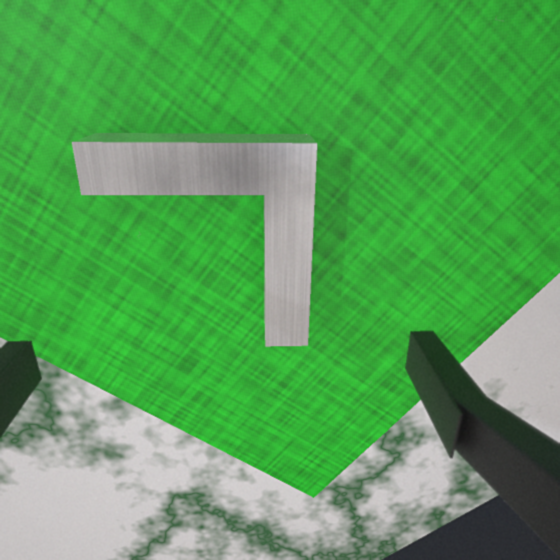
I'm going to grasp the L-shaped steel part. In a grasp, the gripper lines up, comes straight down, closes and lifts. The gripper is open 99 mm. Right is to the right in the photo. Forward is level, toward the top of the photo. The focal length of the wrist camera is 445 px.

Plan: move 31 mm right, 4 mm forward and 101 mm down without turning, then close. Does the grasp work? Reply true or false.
true

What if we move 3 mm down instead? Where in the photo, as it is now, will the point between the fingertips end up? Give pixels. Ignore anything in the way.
(226, 349)

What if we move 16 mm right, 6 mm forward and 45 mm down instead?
(277, 265)

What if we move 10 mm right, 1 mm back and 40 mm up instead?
(266, 479)

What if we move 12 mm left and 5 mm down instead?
(182, 345)
